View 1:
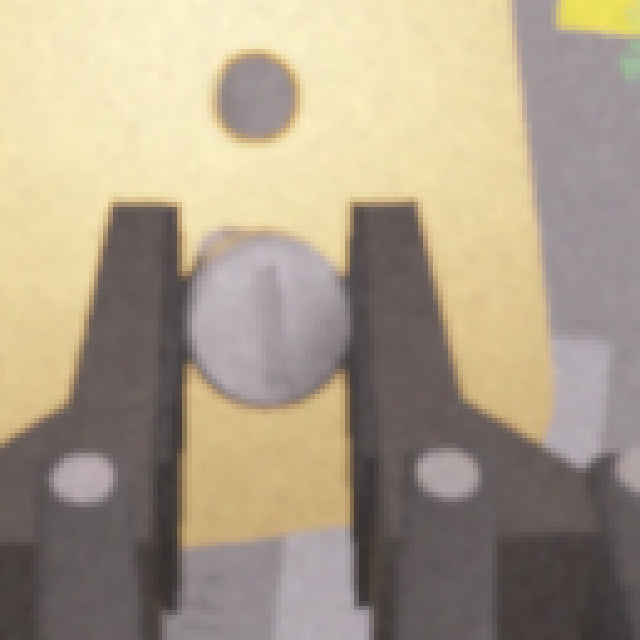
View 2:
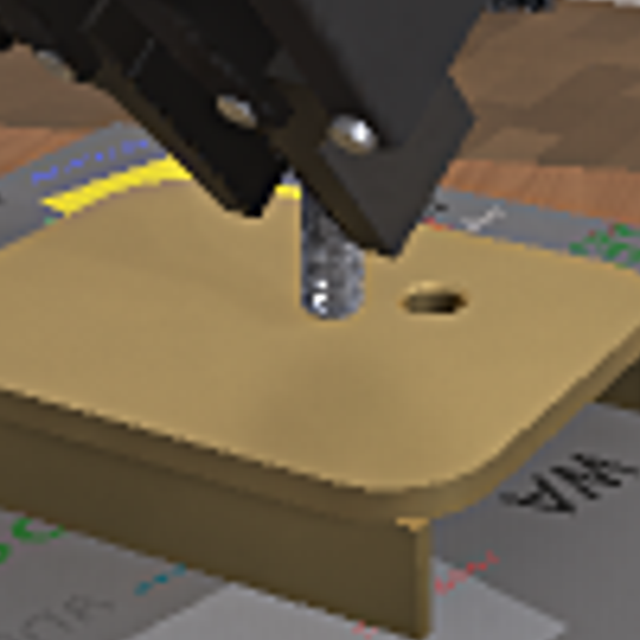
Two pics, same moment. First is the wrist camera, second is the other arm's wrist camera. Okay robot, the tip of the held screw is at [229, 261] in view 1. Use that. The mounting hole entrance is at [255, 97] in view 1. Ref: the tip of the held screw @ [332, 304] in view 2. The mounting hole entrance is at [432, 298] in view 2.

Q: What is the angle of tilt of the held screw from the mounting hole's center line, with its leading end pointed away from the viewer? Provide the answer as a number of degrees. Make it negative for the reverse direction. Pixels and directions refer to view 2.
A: 7.8

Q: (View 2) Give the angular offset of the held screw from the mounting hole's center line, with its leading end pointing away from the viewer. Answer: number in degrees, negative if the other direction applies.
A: 7.8

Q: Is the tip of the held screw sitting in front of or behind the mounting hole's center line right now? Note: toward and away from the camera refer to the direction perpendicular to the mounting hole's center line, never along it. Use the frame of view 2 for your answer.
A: In front

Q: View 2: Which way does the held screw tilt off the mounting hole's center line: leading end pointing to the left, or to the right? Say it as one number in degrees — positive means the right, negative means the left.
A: -2.4

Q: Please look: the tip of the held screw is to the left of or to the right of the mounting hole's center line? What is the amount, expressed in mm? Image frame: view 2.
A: 13.1 mm left

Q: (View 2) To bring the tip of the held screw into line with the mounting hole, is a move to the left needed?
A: No
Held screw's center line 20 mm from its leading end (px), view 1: [251, 296]
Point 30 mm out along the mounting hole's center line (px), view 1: [254, 96]
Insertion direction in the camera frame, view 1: [-0.05, -0.05, 1.00]
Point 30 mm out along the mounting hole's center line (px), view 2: [427, 84]
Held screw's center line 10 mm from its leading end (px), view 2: [331, 236]
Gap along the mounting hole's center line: 4.9 mm
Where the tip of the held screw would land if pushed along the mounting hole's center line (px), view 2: [333, 339]
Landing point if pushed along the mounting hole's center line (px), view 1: [229, 257]

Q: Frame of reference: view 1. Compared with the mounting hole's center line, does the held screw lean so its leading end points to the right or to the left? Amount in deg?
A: 6.9° left
